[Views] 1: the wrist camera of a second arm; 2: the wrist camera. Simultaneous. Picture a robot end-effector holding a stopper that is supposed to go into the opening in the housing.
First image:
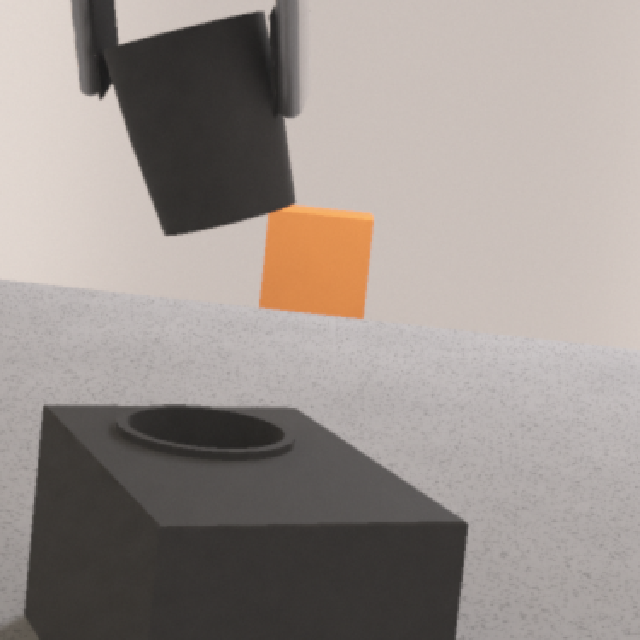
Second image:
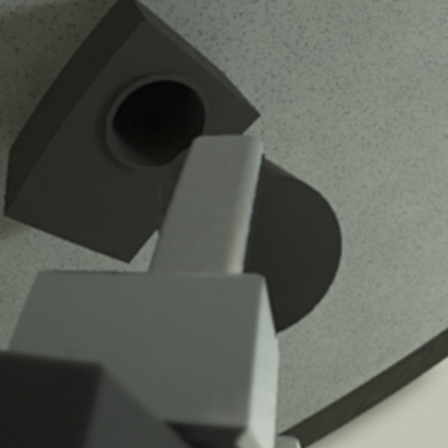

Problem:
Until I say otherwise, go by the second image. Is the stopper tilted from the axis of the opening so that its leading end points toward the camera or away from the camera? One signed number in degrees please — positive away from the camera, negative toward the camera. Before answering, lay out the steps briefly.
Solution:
Leading end at x=212, y=193
30 mm back along its center line: x=243, y=243
If it were straight, that would be at x=260, y=277
The difference has a component of 30.5 px toward the camera
At about 3.01 px/mm, that's 30.5 / 3.01 = 10.1 mm
Its rear end leans asin(10.1 / 30) = 20° that way, so its leading end points away from the camera
Answer: +20

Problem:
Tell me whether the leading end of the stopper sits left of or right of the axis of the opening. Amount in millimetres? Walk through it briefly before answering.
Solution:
Leading end at x=212, y=193, opening at x=159, y=125
Gap along the axis ≈ 42.2 mm
Pushed straight in, it lands at x=172, y=119
Its miss has a component of 13.9 px right
Scale that way ≈ 3.06 px/mm
Offset = 13.9 / 3.06 = 4.5 mm
Answer: Right, 4.5 mm
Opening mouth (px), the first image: x=205, y=427
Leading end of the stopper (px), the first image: x=230, y=218
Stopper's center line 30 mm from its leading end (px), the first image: x=194, y=74
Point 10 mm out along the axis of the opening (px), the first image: x=210, y=378
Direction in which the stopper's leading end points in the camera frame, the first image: [0.24, 0.97, 0.04]
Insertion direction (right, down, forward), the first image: [-0.10, 0.99, 0.08]
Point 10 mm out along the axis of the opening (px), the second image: x=166, y=140
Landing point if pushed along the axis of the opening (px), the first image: x=209, y=422

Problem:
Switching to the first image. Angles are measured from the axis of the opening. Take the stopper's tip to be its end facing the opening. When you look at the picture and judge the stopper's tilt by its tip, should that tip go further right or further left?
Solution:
The tip should go further left.

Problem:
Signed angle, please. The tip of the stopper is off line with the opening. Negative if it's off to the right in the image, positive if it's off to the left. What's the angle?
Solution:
-20°
